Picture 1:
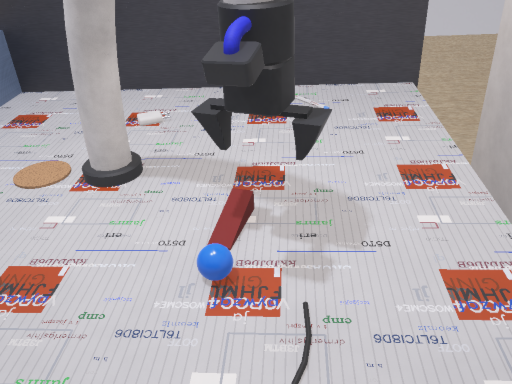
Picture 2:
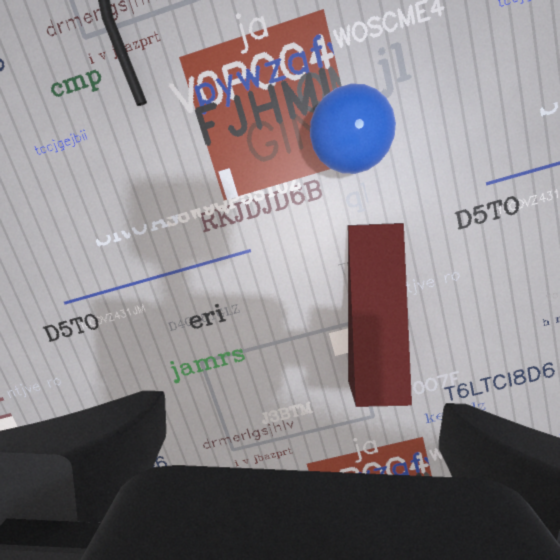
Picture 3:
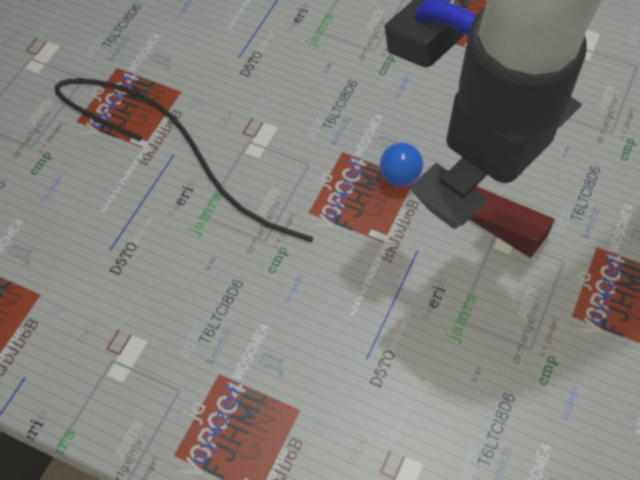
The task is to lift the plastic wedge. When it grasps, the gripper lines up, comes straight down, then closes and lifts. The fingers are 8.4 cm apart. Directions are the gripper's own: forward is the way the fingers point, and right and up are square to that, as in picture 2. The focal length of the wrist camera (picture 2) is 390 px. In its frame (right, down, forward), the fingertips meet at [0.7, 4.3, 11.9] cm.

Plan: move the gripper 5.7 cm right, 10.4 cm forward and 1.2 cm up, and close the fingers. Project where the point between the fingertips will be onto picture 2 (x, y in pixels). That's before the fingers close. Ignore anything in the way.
[399, 295]

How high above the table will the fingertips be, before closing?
0.3 cm

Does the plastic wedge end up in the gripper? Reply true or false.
true
